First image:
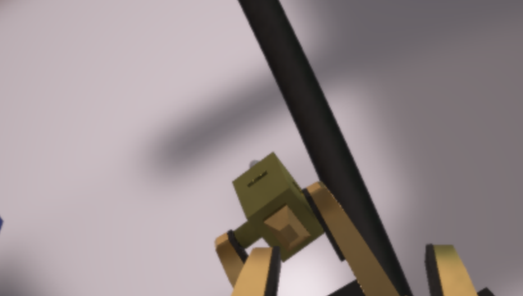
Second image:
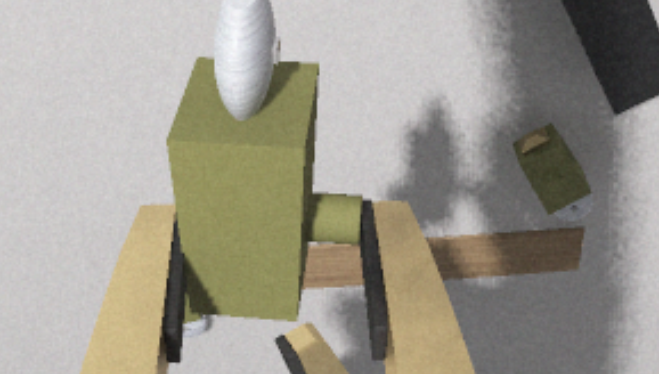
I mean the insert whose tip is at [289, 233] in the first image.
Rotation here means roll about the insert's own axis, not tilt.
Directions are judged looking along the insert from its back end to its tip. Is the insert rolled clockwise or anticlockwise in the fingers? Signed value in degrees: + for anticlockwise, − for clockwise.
-8
